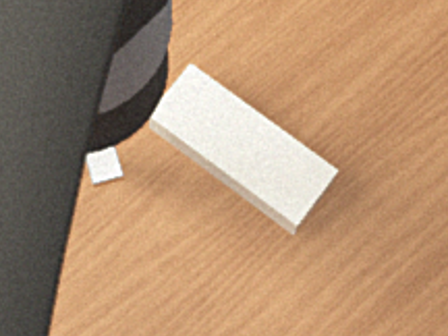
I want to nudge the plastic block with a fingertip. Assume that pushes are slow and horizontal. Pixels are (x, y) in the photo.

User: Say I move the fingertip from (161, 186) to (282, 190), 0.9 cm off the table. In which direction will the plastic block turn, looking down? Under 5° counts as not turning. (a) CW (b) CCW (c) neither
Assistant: b
